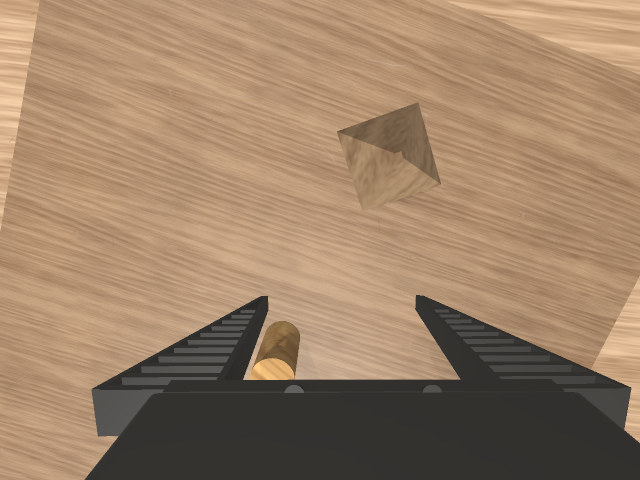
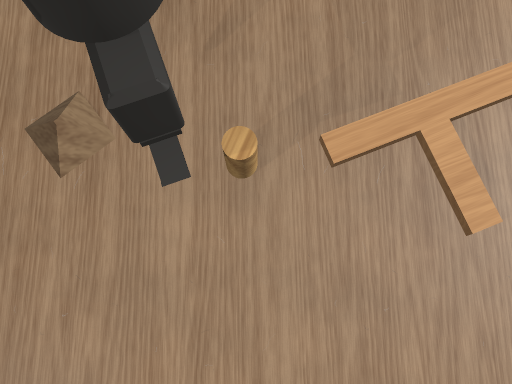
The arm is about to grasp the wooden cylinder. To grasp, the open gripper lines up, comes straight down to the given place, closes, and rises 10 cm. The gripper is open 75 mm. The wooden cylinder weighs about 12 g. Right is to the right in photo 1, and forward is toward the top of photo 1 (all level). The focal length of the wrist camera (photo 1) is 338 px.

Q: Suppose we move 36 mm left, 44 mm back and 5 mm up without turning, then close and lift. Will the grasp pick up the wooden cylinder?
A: No.

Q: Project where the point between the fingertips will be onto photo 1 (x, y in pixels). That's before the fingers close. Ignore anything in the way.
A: (271, 387)

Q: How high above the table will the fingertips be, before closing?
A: 49 mm

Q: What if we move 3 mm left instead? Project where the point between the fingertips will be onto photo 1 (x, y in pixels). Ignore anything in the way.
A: (336, 302)

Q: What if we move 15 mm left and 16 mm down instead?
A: (312, 292)

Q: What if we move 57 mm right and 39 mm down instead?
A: (430, 280)

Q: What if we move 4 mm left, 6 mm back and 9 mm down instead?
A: (332, 306)
